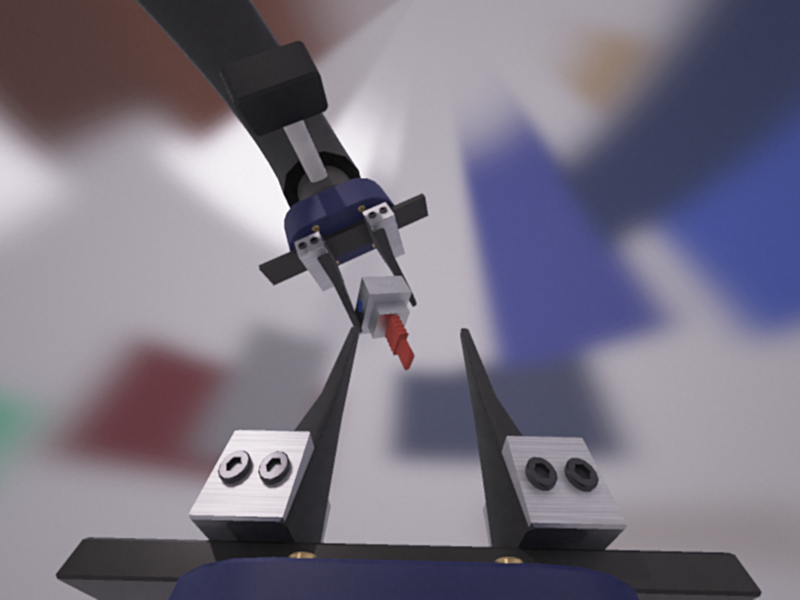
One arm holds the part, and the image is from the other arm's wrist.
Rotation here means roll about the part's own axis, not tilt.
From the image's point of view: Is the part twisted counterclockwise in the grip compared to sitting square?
no
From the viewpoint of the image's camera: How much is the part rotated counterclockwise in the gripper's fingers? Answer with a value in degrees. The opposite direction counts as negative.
-30
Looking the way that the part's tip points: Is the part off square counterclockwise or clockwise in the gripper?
counterclockwise
